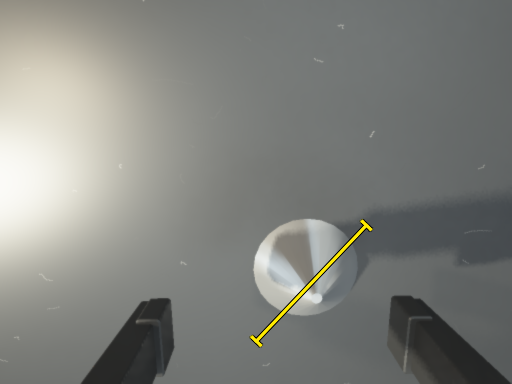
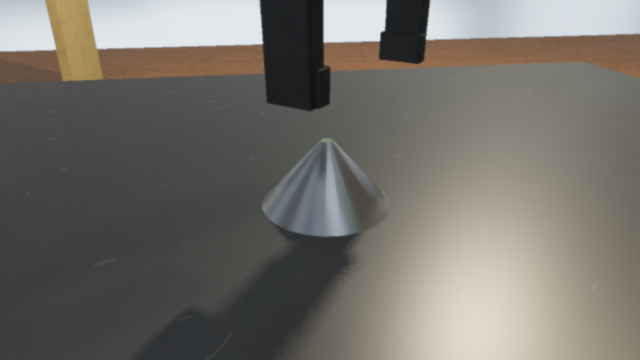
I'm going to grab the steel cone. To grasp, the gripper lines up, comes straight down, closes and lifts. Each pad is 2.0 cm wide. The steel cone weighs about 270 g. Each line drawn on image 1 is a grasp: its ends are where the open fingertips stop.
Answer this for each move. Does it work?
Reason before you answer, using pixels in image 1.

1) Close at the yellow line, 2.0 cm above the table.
Open fingertips: (256, 341) and (366, 225)
Way in: clear.
The fingers overlap it by 1.2 cm from their tips.
They meet a corner or a slope.
That's too steep for friction to hold.
Answer: No
